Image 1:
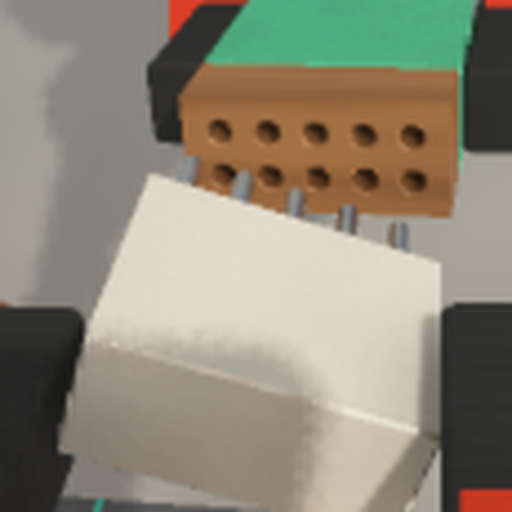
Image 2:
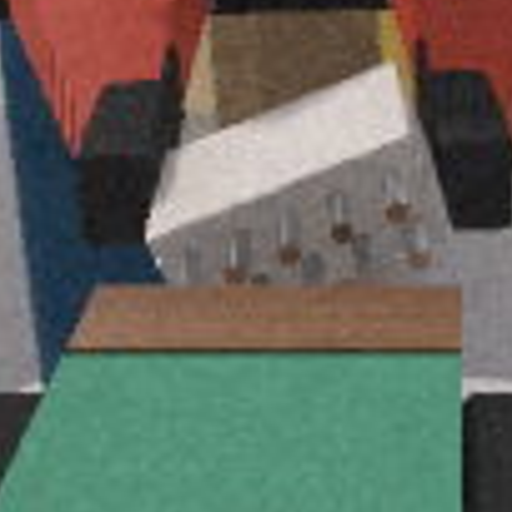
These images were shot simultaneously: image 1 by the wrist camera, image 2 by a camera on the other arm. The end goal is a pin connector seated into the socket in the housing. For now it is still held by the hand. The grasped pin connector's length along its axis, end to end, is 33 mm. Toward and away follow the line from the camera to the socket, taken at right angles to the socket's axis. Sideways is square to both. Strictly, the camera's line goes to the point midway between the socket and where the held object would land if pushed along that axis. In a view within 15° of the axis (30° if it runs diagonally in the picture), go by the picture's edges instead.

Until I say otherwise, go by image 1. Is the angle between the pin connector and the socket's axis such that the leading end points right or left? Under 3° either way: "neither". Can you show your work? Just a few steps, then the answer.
Leading end at [289, 219]
30 mm back along its center line: [251, 420]
If it were straight, that would be at [208, 407]
The difference has a component of 45.2 px right
At about 13.46 px/mm, that's 45.2 / 13.46 = 3.4 mm
Its tail end leans asin(3.4 / 30) = 7° that way, so its leading end points left
=> Left

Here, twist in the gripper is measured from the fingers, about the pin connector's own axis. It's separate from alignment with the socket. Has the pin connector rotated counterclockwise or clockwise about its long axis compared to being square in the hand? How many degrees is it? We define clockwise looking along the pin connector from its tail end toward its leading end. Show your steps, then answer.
Across its leading end, its midline runs from [175, 184] to [399, 253]
Square in the fingers, that would run from [172, 221] to [406, 218]
So it's rolled about 21° clockwise
=> Clockwise, 21°

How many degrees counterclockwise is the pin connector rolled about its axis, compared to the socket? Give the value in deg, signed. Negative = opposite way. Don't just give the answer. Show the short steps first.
Across its leading end, its midline runs from [175, 184] to [399, 253]
Matched to the socket, that would run from [172, 221] to [406, 218]
So it's rolled about 21° clockwise
=> -21
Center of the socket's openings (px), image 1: [316, 157]
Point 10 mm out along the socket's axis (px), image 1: [297, 201]
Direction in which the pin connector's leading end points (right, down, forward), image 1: [0.02, -0.49, 0.87]
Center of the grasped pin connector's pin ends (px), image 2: [301, 278]
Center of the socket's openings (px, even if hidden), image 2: [284, 358]
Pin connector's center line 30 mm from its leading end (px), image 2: [299, 161]
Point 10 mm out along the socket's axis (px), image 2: [296, 300]
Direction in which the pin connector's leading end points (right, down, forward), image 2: [0.11, 0.45, -0.89]
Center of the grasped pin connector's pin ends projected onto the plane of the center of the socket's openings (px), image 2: [284, 358]
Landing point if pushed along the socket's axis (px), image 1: [315, 157]
